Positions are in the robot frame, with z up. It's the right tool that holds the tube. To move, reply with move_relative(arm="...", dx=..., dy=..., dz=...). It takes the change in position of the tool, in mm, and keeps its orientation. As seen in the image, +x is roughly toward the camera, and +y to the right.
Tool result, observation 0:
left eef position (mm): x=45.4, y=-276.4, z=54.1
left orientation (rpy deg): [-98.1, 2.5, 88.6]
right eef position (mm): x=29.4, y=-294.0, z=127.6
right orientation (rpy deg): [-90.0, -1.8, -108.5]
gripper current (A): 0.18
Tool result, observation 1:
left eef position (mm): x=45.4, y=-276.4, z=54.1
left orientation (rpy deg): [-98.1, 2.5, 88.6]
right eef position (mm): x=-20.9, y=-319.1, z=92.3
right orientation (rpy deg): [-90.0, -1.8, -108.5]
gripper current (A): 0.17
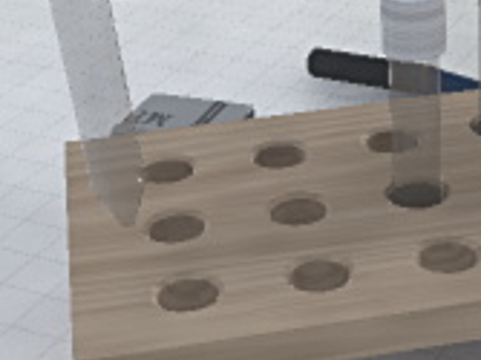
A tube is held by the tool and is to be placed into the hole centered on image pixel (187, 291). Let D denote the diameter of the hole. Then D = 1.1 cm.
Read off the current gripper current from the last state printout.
0.17 A
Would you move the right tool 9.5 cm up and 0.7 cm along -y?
move_relative(arm="right", dx=0.0, dy=-7.0, dz=95.0)
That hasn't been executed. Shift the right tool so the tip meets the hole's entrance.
move_relative(arm="right", dx=8.0, dy=10.1, dz=-9.5)
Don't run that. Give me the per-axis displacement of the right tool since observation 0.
x=-50.3, y=-25.1, z=-35.3
